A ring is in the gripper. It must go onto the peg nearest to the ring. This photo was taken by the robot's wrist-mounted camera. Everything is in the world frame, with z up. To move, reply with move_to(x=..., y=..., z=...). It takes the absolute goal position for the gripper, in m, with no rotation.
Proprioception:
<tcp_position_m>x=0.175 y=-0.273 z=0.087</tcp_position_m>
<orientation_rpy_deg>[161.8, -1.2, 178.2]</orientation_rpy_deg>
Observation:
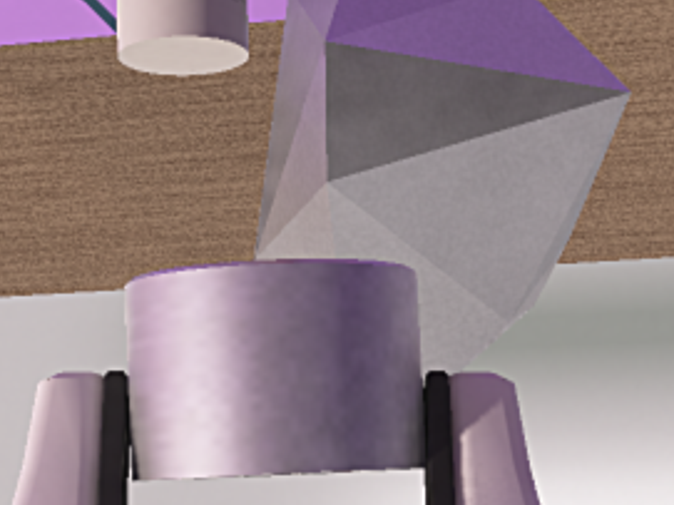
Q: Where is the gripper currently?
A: x=0.175 y=-0.273 z=0.087
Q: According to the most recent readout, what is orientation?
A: [161.8, -1.2, 178.2]
